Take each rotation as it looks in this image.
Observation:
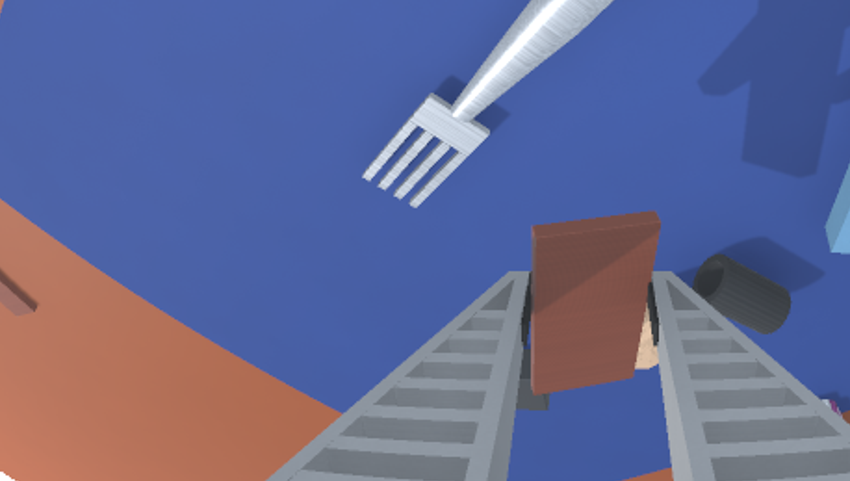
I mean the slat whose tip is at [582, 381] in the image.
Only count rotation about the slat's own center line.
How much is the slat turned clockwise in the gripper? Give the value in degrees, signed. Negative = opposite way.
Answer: -15.2
